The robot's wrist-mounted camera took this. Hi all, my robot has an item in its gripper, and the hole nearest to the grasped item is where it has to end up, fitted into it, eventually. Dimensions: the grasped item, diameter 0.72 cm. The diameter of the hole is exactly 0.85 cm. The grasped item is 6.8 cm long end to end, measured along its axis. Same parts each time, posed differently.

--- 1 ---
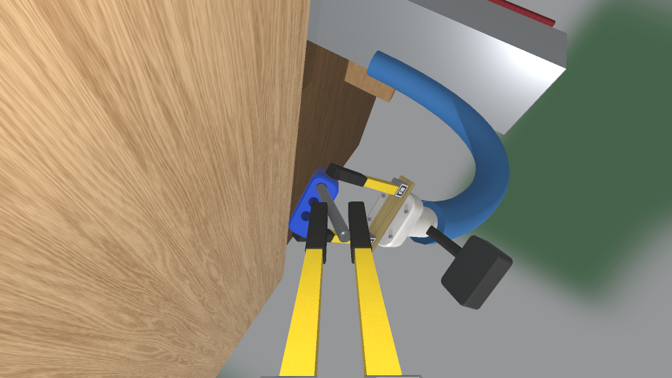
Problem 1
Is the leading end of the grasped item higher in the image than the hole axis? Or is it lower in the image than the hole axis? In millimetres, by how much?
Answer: higher, 1.9 mm
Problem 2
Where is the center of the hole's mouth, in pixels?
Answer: [321, 187]
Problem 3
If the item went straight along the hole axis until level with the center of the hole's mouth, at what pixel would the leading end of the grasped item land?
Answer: [321, 185]

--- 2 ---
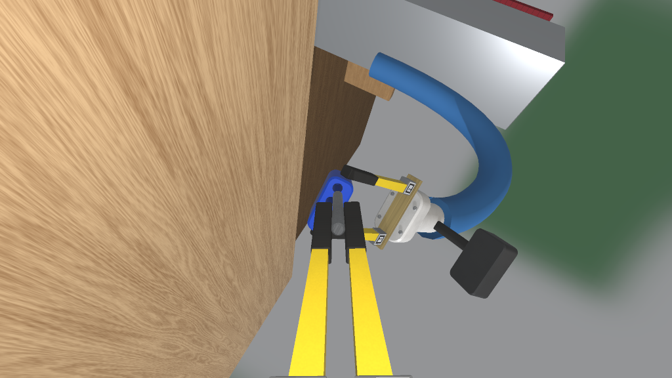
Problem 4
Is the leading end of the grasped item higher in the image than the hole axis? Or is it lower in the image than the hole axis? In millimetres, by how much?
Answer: 0.0 mm
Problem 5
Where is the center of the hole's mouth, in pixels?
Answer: [337, 188]
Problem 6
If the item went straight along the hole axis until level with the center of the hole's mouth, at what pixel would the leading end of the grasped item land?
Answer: [337, 188]
